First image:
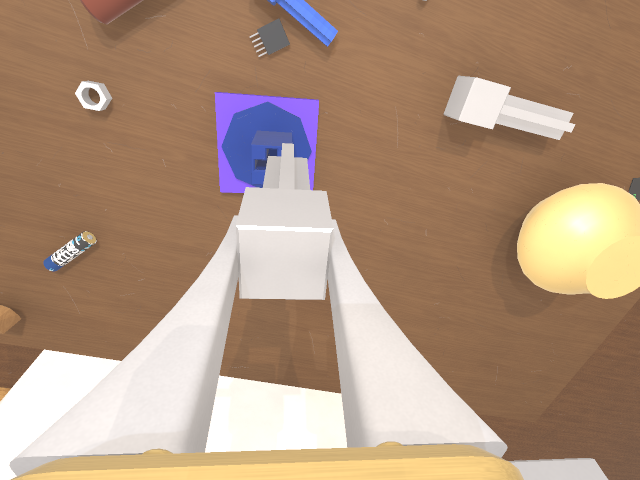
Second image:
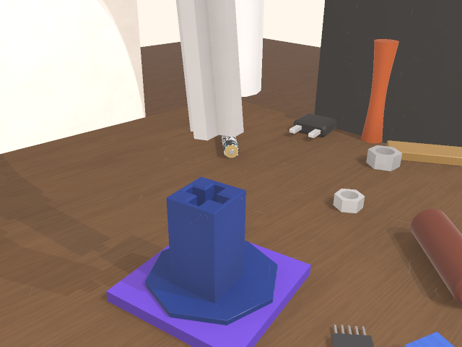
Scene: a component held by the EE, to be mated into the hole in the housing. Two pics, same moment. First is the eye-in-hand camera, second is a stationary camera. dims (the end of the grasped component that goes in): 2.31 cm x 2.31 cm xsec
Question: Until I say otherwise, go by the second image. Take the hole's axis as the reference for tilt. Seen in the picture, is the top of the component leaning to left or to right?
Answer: left
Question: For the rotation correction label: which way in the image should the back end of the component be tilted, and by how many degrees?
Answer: Right, 5°
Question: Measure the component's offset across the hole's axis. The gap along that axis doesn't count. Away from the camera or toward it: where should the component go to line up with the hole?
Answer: Away from it
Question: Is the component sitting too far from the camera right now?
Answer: No
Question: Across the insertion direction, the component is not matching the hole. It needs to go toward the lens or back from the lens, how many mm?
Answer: Back from the lens, 17 mm.
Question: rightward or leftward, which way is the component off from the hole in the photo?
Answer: rightward
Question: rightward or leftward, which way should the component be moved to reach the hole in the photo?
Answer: leftward
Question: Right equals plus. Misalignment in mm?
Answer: 5 mm
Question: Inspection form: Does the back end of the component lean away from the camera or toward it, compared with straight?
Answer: The back end leans 4° away from the camera.
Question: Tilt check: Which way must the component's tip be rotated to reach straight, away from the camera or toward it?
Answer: The tip must be rotated 4° away from the camera.
